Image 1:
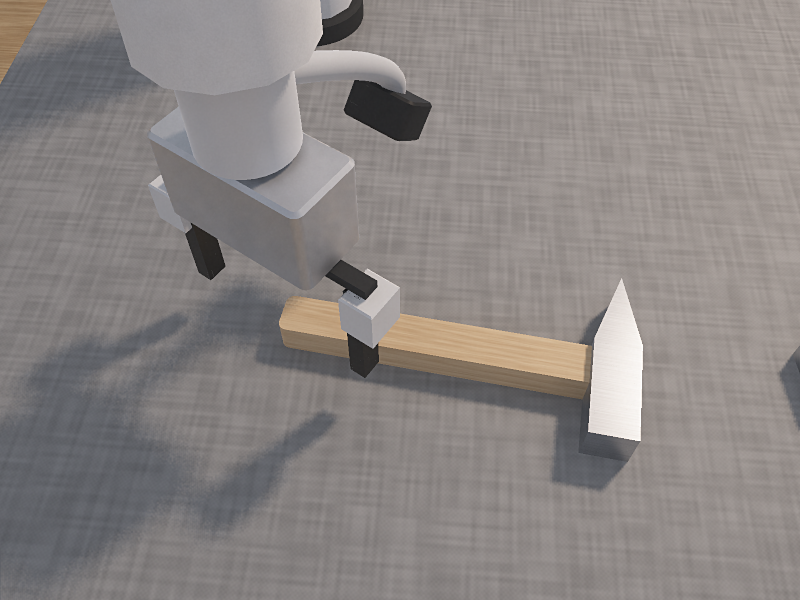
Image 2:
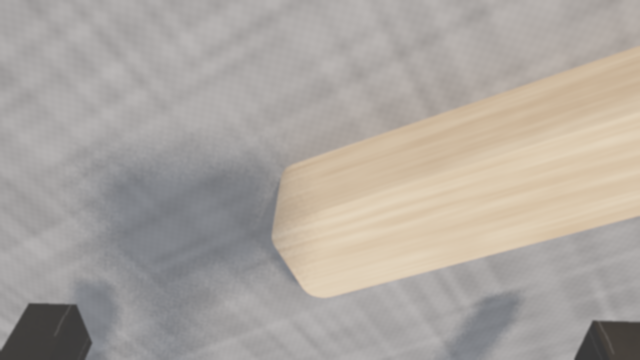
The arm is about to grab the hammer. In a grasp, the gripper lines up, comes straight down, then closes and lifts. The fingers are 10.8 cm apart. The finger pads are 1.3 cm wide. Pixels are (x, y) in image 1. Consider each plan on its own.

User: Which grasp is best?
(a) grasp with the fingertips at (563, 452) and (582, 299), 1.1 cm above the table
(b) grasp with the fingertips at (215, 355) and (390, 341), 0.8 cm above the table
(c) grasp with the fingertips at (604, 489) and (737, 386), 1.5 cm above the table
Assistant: (a)
